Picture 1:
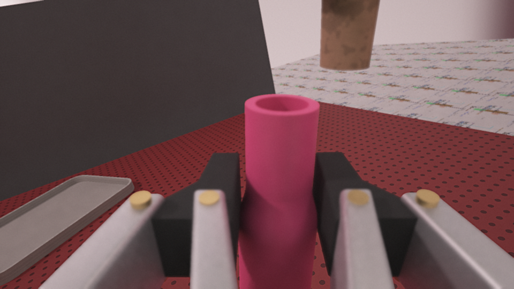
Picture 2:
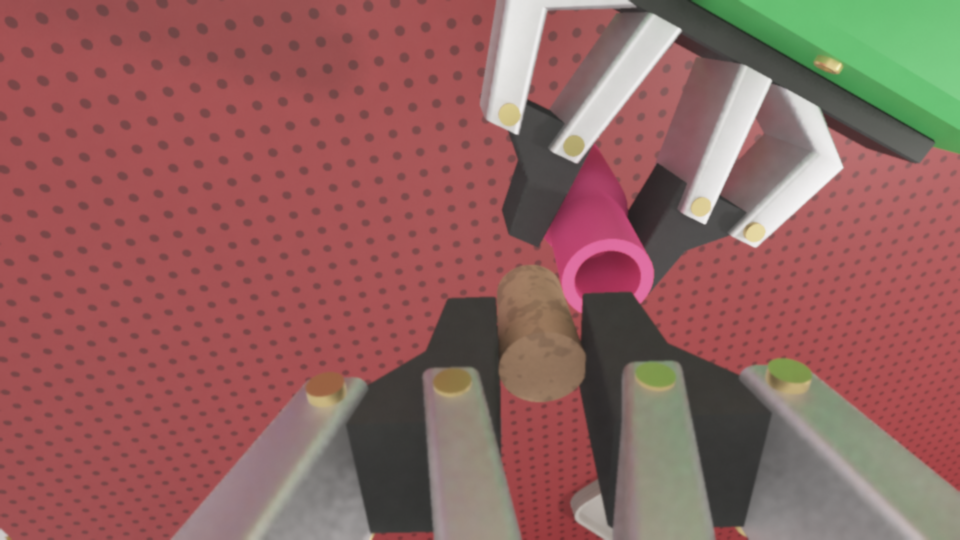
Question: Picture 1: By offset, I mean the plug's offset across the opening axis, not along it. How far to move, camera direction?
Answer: 8 mm toward the camera.

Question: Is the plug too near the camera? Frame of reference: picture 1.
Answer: No

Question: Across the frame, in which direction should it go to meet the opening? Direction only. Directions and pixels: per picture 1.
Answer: left

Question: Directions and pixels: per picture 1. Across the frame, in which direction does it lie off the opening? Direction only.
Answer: right
